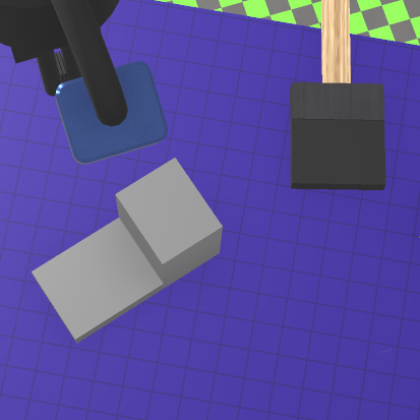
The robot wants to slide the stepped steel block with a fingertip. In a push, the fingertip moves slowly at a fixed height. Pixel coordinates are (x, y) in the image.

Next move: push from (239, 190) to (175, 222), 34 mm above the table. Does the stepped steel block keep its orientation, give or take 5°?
Yes
